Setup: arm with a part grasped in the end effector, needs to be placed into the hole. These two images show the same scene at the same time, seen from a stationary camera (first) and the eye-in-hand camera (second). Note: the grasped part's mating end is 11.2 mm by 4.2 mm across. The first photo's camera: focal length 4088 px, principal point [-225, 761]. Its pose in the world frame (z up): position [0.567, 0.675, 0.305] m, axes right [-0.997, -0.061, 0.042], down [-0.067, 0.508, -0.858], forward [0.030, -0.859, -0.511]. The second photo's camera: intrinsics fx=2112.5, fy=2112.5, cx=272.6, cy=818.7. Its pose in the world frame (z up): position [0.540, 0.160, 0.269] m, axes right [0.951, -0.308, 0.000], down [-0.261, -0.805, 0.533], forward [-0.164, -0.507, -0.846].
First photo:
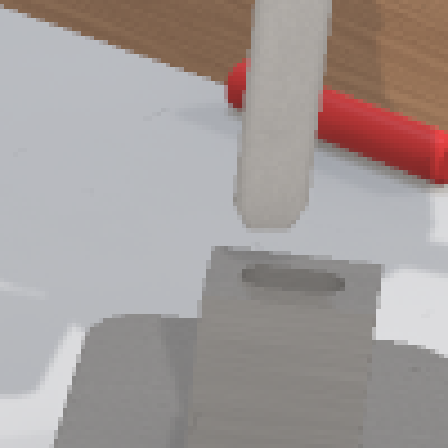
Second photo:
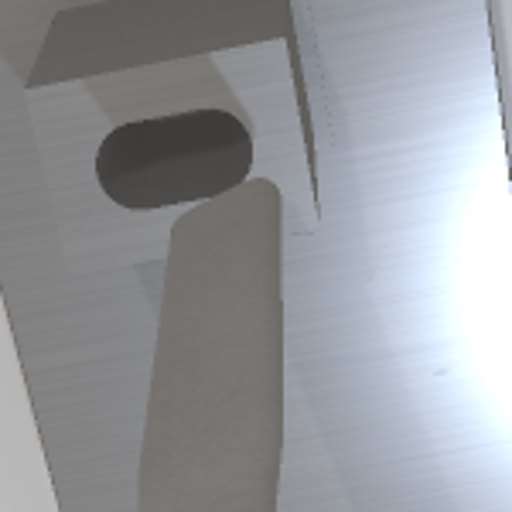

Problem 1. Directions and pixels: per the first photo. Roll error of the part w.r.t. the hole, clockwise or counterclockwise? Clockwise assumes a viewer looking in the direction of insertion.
Counterclockwise
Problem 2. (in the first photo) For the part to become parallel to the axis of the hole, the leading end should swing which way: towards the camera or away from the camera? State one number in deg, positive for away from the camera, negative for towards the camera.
0
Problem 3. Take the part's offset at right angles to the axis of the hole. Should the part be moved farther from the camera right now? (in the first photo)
No
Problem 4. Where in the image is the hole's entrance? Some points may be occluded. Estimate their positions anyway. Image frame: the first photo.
[293, 279]
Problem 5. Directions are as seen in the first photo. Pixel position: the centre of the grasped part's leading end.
[268, 227]
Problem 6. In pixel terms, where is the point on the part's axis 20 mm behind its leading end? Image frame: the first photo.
[282, 101]
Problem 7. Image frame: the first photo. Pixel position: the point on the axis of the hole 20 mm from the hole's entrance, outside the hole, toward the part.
[307, 154]
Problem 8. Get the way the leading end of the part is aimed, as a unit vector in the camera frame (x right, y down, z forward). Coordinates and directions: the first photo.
[-0.04, 0.86, 0.51]
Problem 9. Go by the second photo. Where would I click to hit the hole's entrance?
[174, 160]
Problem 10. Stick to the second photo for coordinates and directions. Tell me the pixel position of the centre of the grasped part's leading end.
[226, 204]
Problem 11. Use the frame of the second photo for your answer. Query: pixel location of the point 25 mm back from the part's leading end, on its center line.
[221, 287]
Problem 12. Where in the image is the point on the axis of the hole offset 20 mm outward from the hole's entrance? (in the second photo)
[165, 219]
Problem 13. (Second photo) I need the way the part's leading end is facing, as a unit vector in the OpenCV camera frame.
[0.00, -0.53, 0.85]
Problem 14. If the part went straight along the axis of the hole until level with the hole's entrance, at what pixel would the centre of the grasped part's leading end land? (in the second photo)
[228, 186]
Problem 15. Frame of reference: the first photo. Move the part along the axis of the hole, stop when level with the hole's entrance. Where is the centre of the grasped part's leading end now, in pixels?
[263, 266]
